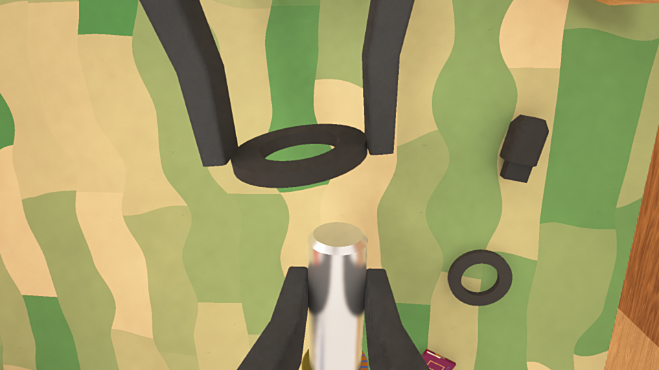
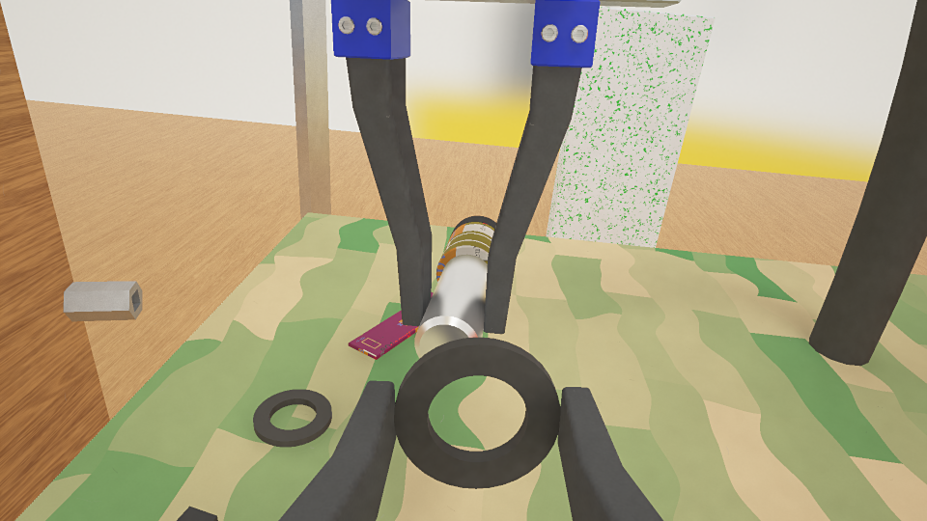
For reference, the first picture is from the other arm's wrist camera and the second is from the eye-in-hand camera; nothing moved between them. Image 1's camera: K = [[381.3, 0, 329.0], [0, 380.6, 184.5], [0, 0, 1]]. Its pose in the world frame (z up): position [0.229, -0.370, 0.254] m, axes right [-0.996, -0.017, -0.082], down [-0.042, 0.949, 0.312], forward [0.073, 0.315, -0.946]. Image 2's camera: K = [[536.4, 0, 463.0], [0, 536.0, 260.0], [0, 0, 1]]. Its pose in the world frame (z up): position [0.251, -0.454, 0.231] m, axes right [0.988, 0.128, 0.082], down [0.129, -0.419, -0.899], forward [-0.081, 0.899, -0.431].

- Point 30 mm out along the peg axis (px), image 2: (429, 404)

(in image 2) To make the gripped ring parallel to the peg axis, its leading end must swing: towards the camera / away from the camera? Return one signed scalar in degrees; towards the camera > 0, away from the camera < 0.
+5

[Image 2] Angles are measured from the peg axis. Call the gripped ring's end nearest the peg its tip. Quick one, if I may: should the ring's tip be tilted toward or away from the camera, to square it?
Toward
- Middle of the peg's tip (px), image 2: (446, 348)
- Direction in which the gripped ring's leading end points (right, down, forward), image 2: [-0.02, -0.30, 0.95]
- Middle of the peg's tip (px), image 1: (337, 233)
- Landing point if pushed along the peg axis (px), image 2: (485, 358)
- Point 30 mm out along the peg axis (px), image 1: (339, 153)
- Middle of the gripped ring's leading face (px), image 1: (300, 158)
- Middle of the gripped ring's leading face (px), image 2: (476, 410)

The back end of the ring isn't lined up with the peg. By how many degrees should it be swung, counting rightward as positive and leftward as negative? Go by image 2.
-7°

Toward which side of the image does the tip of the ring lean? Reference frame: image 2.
Left

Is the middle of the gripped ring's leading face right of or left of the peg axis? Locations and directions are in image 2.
Right

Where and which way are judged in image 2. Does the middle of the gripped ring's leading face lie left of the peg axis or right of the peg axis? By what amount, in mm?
13.1 mm right
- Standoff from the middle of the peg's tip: 27.3 mm
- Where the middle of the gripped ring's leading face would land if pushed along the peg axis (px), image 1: (302, 229)

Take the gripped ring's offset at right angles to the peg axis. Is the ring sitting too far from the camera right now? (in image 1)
Yes

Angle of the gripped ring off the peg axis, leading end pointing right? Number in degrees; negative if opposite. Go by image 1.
+8

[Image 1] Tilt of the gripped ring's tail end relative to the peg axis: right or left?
Left
